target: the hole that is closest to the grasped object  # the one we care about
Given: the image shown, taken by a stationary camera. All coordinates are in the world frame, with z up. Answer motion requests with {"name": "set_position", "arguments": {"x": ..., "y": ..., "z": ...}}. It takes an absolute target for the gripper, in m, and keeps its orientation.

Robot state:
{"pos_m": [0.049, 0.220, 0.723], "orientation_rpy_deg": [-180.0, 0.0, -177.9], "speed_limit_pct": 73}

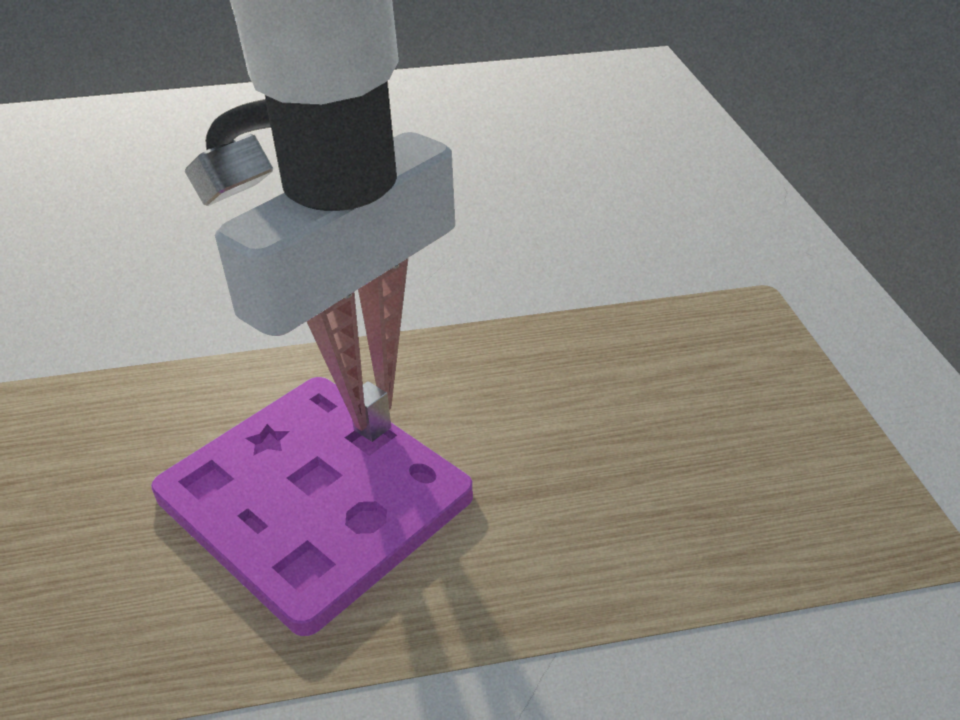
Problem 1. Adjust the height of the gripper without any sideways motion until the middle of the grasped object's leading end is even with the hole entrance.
{"name": "set_position", "arguments": {"x": 0.049, "y": 0.220, "z": 0.723}}

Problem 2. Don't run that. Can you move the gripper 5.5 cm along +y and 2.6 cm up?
{"name": "set_position", "arguments": {"x": 0.049, "y": 0.275, "z": 0.749}}
